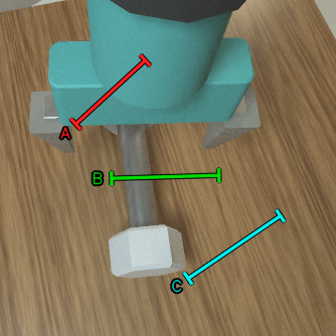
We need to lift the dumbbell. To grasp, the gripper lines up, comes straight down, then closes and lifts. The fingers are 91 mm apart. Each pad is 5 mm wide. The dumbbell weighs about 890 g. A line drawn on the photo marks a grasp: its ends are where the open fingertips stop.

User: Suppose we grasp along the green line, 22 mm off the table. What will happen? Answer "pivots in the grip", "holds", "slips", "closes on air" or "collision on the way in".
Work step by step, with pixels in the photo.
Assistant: Open fingertips: (111, 178) and (218, 175)
Way in: clear.
The fingers overlap it by 15 mm from their tips.
Width at the pads: 23 mm
Once gripped, the pads press on it head-on.
Weight: about 890 g
Center of mass: (137, 174), 1 mm horizontally from the middle of where it's gripped
The pads can hold that.
Answer: holds
